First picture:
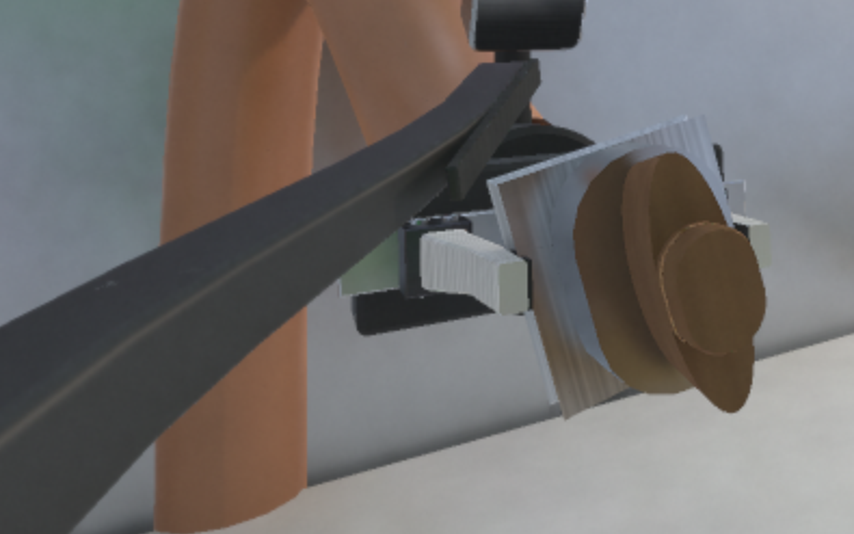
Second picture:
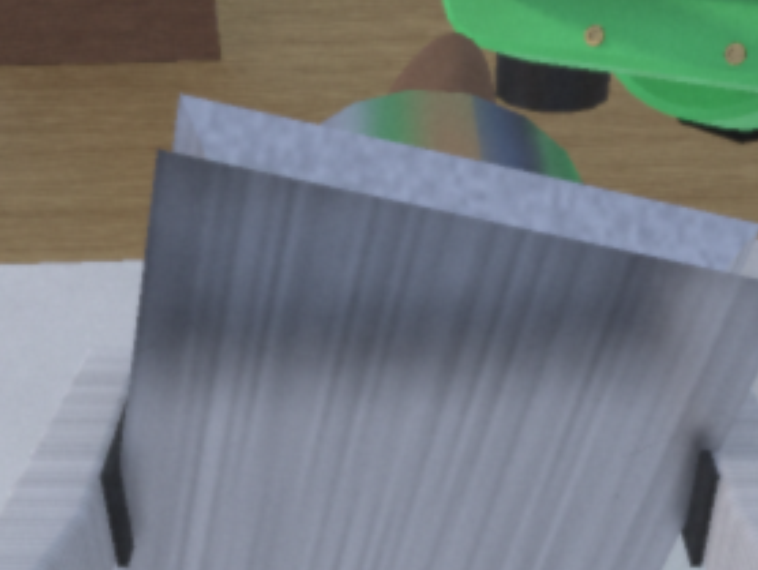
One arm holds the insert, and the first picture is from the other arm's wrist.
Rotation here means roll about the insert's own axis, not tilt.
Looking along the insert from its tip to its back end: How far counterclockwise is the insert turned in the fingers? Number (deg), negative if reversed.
+13.5
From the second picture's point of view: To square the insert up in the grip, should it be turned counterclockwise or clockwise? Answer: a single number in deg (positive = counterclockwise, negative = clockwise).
+13.5
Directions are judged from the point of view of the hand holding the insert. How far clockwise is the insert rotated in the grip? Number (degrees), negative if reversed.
+13.5
